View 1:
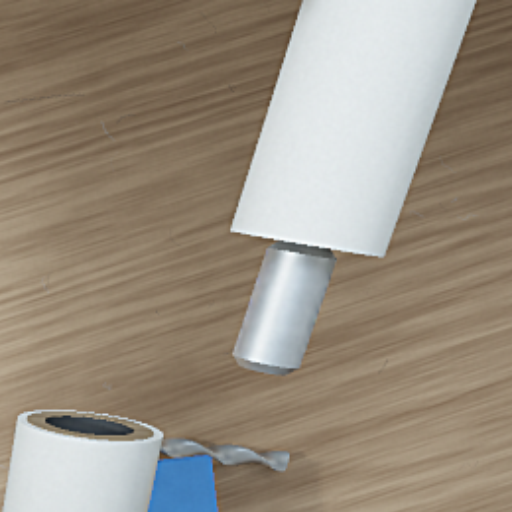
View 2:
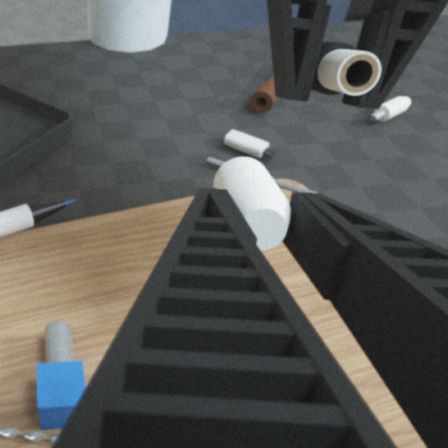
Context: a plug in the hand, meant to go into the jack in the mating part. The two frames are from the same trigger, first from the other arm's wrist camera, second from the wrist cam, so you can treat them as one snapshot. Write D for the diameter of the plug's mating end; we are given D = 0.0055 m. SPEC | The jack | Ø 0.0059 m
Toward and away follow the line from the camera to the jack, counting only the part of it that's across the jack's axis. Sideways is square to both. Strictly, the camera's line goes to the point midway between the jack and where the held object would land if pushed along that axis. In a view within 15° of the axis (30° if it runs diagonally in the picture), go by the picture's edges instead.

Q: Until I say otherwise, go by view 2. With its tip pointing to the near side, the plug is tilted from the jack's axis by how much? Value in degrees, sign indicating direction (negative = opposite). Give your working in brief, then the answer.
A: Tip at (235, 171)
30 mm back along its center line: (253, 210)
If it were straight, that would be at (270, 211)
The difference has a component of 14.9 px to the near side
At about 4.97 px/mm, that's 14.9 / 4.97 = 3.0 mm
Its back end leans asin(3.0 / 30) = 6° that way, so its tip points to the far side
Final answer: -6

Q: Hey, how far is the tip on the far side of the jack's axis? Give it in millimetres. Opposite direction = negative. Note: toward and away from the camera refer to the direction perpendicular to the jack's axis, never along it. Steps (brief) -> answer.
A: View 2: tip at (235, 171), jack at (359, 73)
View 1: tip at (262, 370), jack at (89, 425)
Let g be the gap along the axis, d the offset away from view 2's camera, and s the offset downward in view 2
s ≈ 31.7 mm
In view 2 it looks -19.0 mm out along the axis: 0.42 g + 0.87 d - 0.25 s = -19.0
In view 1 it looks 6.7 mm out along the axis: 0.98 g + 0.2 s = 6.7
Solving: g = 0.4 mm, d = -12.9 mm
Final answer: -12.9
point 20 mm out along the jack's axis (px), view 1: (144, 119)
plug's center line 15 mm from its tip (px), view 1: (321, 195)
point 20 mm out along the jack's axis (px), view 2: (406, 82)
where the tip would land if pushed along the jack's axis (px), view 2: (234, 170)
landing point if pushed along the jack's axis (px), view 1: (261, 374)

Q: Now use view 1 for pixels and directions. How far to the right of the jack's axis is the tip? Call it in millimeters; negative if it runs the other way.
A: 11.4

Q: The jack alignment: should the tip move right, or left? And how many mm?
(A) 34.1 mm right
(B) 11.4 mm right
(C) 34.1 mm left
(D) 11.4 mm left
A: D

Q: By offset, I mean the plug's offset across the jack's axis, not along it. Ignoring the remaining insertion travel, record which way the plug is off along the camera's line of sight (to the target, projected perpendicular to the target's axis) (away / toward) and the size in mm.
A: Away, 32.3 mm

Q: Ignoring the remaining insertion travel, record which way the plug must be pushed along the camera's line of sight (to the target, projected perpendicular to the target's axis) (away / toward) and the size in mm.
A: Toward, 32.3 mm
